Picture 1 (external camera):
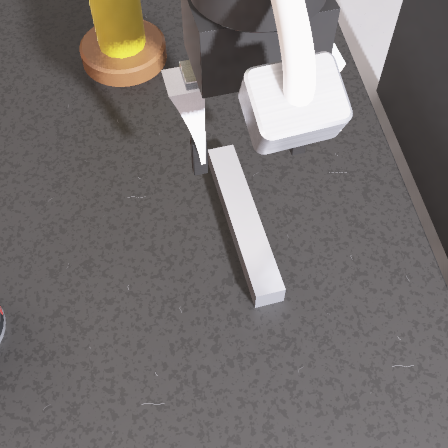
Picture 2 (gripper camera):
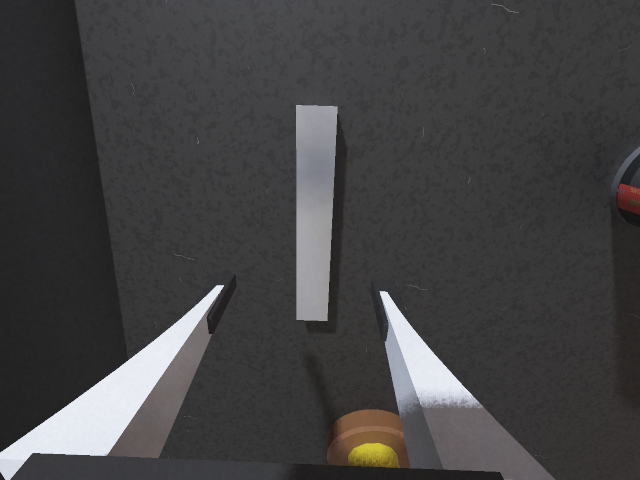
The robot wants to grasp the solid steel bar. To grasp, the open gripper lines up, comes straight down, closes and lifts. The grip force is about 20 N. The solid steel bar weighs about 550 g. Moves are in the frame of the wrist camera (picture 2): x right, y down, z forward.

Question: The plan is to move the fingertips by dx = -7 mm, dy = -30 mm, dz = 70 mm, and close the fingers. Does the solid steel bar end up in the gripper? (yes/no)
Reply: yes

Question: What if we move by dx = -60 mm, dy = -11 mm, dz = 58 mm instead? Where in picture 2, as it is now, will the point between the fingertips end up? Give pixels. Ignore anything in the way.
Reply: (216, 253)

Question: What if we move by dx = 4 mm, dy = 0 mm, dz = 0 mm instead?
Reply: (311, 282)

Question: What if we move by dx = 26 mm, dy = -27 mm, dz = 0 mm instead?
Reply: (358, 224)

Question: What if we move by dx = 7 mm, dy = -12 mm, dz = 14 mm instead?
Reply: (318, 255)

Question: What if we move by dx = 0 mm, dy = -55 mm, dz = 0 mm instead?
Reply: (303, 165)

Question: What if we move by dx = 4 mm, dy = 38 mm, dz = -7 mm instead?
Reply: (312, 371)

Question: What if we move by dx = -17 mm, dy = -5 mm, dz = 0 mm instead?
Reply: (266, 272)

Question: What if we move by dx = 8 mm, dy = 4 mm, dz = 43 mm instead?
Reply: (321, 279)
